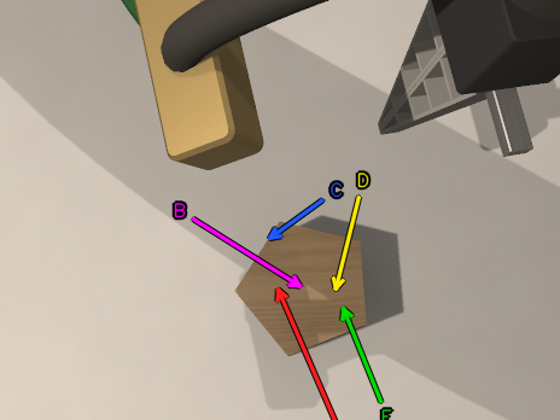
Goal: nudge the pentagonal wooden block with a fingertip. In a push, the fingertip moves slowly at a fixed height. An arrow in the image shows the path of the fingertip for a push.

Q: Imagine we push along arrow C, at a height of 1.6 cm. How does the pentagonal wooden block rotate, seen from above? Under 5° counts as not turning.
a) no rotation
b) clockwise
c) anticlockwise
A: c
